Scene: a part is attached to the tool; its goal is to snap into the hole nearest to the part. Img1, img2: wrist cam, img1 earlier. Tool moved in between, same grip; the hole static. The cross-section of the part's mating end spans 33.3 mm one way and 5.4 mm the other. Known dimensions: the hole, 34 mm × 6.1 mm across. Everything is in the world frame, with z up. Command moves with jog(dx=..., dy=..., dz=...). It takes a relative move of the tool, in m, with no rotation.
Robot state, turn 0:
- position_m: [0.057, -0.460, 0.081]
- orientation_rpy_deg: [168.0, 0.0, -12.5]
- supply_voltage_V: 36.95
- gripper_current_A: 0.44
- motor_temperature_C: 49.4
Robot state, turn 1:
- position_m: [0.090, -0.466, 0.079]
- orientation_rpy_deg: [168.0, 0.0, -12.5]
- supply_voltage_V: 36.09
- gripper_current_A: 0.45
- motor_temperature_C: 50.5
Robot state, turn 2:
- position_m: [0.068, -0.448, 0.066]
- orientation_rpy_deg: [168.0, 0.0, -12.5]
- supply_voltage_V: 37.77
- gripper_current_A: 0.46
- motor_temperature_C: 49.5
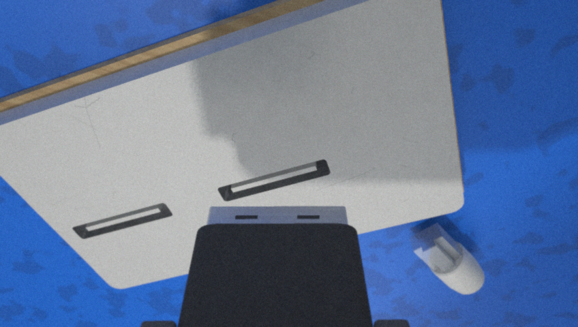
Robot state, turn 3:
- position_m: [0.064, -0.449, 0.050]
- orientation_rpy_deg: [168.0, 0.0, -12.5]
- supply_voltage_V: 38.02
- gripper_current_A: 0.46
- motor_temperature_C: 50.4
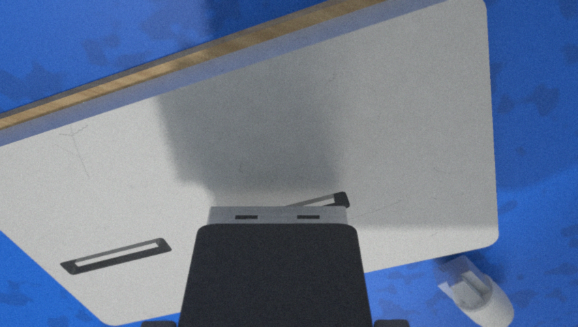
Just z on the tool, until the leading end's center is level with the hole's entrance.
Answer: jog(dx=0.000, dy=0.000, dz=-0.004)
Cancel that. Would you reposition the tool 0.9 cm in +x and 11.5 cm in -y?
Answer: jog(dx=0.009, dy=-0.115, dz=0.000)
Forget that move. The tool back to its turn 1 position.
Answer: jog(dx=0.026, dy=-0.017, dz=0.029)
